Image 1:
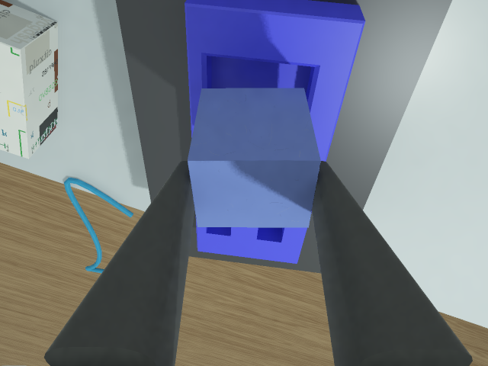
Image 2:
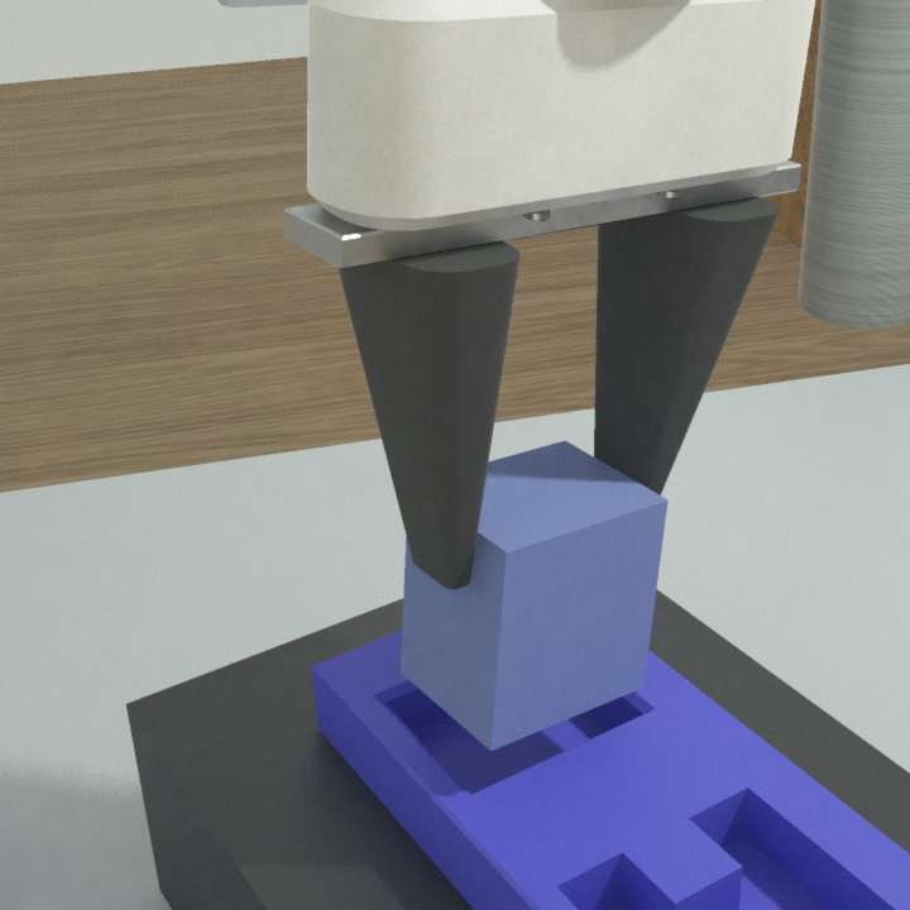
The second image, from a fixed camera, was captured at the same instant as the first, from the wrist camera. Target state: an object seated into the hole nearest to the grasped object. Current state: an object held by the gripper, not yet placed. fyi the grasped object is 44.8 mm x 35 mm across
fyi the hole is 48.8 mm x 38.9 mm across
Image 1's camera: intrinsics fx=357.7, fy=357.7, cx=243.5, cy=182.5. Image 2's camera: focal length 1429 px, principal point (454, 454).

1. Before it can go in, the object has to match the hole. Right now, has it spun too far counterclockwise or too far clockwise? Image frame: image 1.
counterclockwise

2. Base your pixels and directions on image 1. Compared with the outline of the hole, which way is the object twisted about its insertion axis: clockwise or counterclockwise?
It's twisted counterclockwise.

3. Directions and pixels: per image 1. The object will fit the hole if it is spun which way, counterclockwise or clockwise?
clockwise

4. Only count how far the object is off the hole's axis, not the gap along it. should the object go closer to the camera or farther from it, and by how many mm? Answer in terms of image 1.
closer to the camera, 5 mm

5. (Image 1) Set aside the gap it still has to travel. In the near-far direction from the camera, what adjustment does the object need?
Move it nearer the camera.

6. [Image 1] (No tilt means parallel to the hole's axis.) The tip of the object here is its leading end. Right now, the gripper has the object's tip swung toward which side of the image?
Left

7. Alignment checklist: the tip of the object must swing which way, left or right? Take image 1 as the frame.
right
